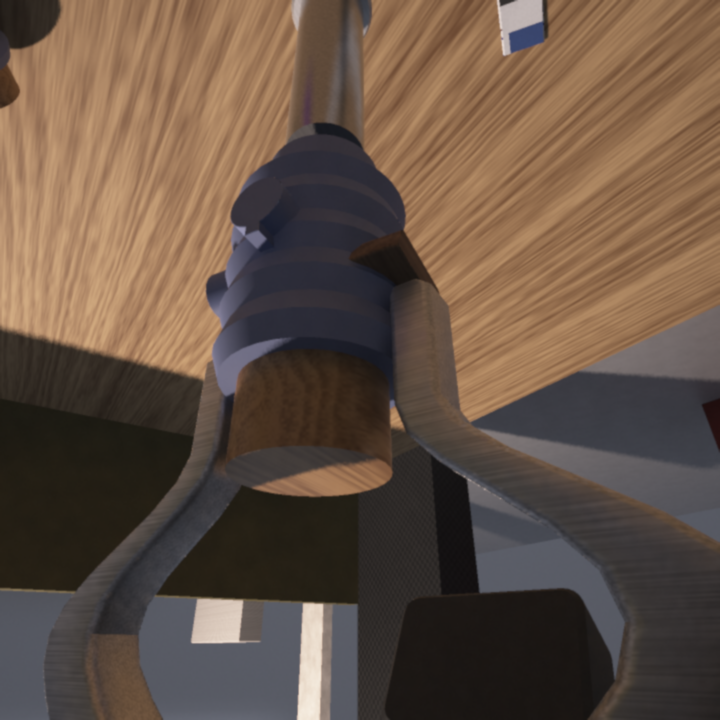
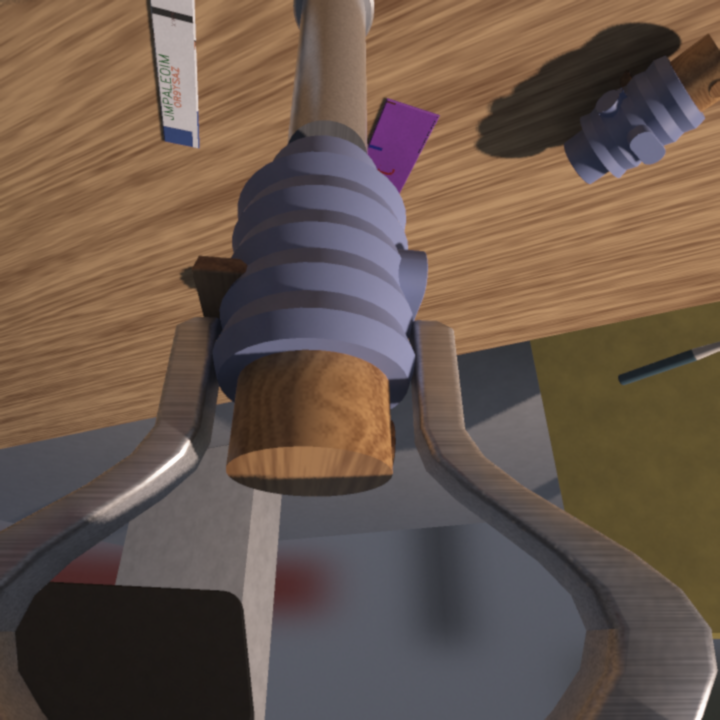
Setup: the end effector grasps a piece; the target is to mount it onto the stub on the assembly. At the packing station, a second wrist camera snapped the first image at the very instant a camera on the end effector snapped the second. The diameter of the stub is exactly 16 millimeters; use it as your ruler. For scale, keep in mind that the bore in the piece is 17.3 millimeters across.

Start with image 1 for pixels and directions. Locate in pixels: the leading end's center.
(323, 182)

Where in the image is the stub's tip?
(324, 159)

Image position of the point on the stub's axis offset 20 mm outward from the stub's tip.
(321, 233)

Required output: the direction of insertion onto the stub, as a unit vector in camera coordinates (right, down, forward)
[0.00, -0.87, 0.50]

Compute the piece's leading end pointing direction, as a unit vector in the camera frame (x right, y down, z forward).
[0.00, -0.87, 0.50]

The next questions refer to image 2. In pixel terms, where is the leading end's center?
(324, 183)

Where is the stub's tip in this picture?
(327, 157)

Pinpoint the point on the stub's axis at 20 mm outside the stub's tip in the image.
(323, 231)

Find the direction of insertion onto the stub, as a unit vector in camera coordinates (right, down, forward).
[0.00, -0.87, 0.50]

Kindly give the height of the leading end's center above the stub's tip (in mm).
7.2

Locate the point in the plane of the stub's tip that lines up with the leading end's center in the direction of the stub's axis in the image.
(325, 158)

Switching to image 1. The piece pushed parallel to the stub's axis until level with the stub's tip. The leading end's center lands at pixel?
(325, 157)

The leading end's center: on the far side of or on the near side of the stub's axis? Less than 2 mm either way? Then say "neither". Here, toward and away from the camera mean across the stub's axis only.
neither

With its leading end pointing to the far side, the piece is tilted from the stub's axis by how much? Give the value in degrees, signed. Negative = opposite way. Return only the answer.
0

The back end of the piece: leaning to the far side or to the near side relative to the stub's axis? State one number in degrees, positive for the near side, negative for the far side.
0
